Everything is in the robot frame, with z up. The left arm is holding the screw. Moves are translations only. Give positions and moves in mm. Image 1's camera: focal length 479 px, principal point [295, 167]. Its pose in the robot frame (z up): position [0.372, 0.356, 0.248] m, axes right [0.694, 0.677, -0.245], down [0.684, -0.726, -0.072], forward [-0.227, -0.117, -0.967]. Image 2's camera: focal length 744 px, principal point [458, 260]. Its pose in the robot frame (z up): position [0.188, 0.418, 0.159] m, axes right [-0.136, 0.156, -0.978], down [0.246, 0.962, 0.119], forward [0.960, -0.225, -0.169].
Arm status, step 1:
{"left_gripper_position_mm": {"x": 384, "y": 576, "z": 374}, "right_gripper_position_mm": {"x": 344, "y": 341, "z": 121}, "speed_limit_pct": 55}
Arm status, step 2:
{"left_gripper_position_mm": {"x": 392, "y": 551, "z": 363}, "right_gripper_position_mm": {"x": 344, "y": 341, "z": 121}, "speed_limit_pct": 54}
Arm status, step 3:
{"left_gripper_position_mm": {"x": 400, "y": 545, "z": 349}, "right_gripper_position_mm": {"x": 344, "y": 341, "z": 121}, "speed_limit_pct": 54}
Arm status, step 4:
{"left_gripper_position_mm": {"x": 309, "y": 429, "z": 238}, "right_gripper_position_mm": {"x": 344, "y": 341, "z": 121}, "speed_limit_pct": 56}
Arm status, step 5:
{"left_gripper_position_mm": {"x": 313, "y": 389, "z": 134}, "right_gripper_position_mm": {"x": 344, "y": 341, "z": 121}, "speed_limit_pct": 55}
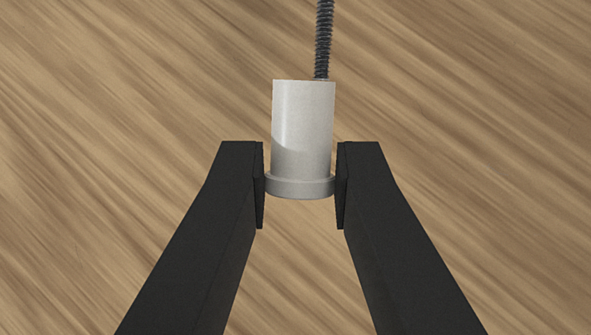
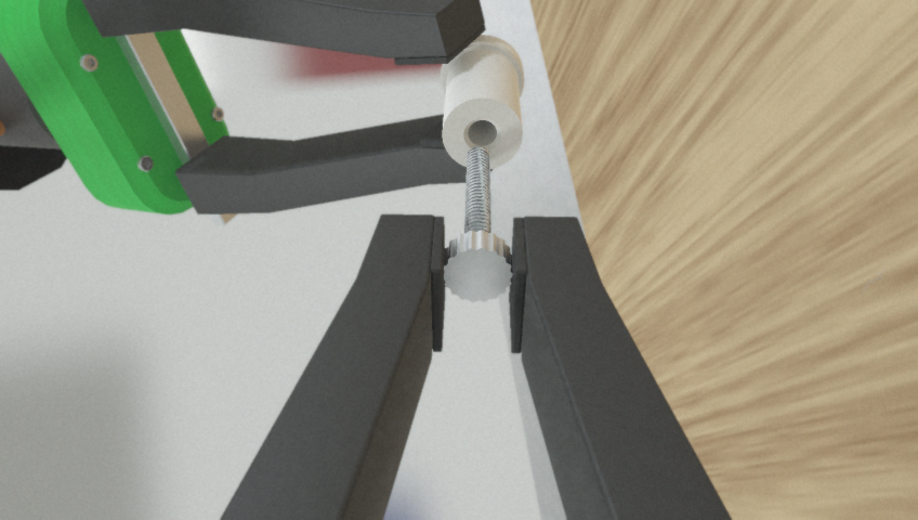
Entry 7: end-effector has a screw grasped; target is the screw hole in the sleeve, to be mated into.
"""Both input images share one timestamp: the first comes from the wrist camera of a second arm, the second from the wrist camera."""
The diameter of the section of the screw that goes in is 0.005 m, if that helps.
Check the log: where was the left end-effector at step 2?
{"x": 392, "y": 551, "z": 363}
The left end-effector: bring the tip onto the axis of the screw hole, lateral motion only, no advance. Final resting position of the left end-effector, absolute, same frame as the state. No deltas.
{"x": 309, "y": 386, "z": 133}
